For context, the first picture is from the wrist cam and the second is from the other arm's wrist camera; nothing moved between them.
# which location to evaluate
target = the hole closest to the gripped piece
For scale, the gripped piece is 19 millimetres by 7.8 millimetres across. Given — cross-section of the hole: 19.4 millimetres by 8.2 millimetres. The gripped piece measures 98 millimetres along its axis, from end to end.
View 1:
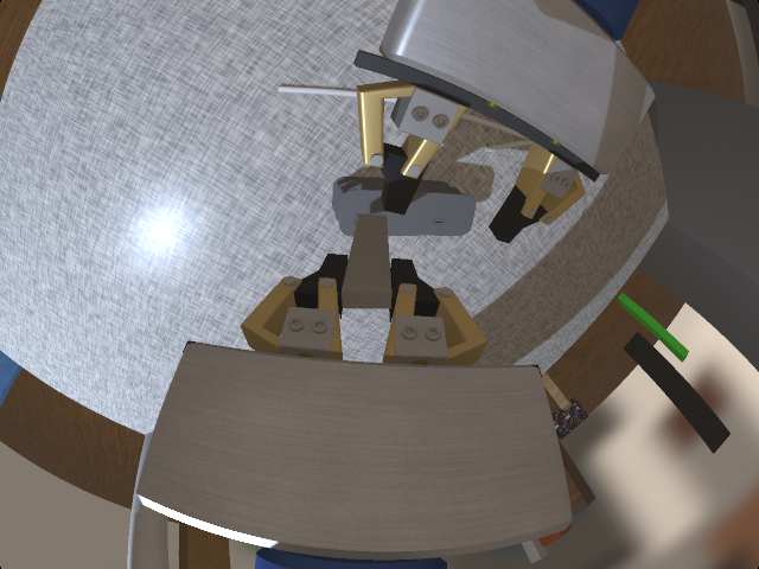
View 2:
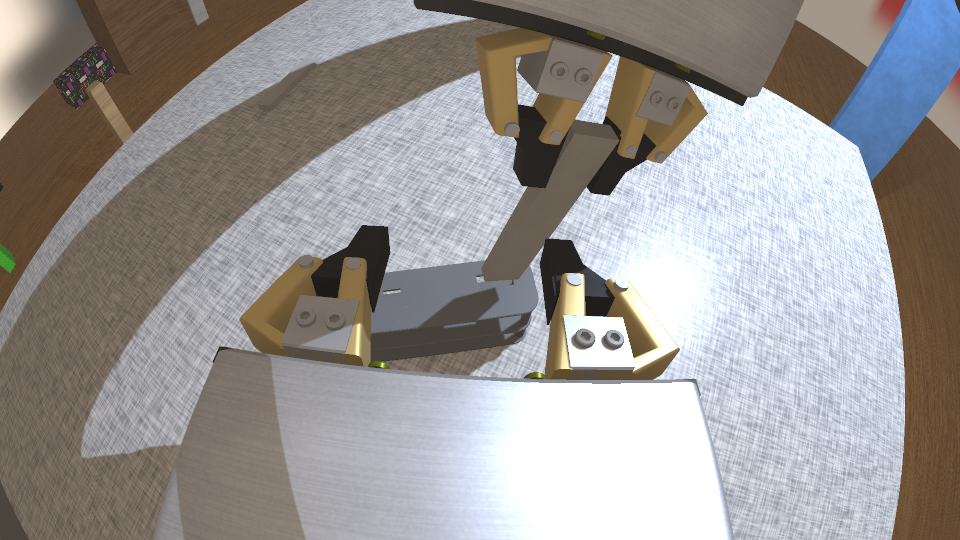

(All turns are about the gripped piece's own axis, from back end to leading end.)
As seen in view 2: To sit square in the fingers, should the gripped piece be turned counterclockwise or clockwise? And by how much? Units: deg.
Clockwise, 4°

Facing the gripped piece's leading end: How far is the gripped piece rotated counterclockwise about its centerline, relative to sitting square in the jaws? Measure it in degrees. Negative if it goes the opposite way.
-4

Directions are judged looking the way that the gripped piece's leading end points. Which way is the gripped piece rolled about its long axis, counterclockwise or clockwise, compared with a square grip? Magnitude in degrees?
Counterclockwise, 4°

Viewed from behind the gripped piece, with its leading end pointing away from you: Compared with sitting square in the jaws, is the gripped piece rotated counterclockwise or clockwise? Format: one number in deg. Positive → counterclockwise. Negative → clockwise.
4
